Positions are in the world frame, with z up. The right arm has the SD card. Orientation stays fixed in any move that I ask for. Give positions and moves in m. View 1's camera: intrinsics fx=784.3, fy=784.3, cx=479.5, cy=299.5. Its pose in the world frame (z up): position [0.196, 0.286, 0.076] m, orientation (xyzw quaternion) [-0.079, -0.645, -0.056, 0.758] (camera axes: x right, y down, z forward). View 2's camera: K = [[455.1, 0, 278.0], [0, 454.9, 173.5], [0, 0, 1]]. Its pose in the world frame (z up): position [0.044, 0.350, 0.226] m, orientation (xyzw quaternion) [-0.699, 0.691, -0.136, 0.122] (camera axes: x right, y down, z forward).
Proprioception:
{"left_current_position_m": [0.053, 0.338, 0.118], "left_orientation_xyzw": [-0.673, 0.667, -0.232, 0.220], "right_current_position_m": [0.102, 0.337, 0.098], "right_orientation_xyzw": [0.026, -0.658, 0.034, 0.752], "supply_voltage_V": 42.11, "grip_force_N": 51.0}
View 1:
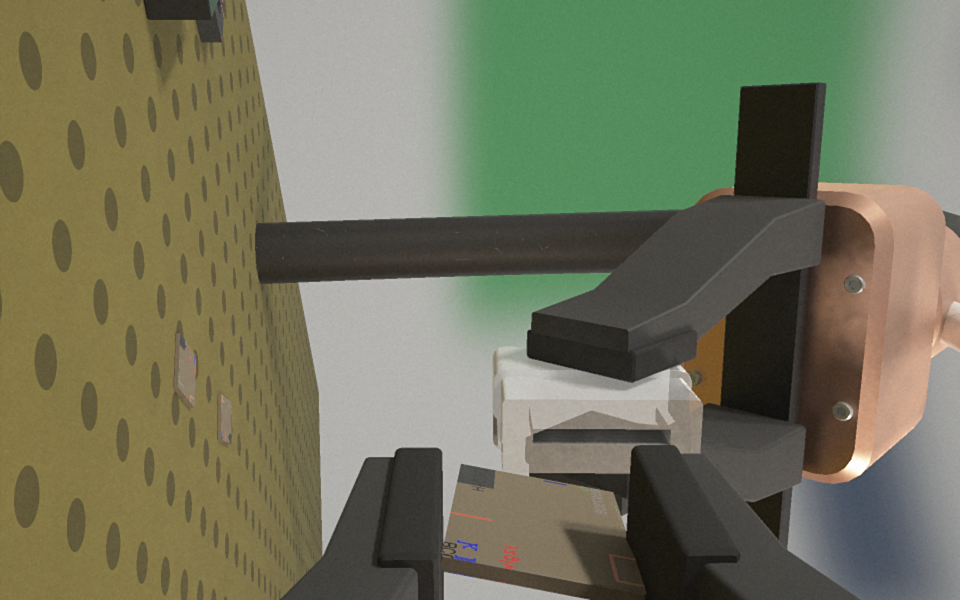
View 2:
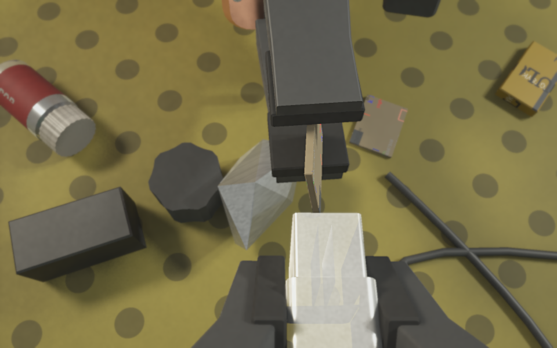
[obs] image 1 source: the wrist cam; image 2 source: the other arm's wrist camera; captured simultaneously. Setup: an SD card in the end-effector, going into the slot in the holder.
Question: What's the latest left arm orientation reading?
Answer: [-0.673, 0.667, -0.232, 0.220]
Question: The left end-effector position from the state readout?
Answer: [0.053, 0.338, 0.118]
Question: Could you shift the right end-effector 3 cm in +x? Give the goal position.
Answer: [0.132, 0.337, 0.098]
